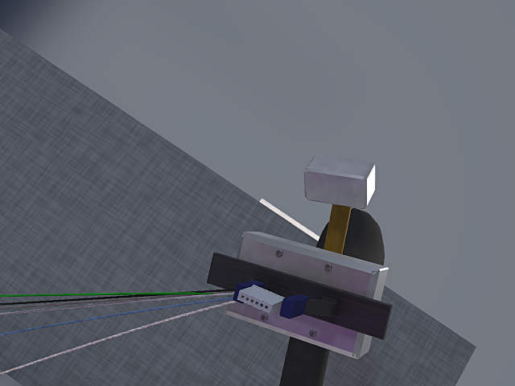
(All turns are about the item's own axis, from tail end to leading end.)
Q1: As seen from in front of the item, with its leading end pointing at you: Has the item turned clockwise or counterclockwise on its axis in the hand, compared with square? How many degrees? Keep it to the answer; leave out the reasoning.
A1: clockwise, 5°
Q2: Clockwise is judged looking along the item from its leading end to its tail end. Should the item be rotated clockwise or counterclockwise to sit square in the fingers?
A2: counterclockwise
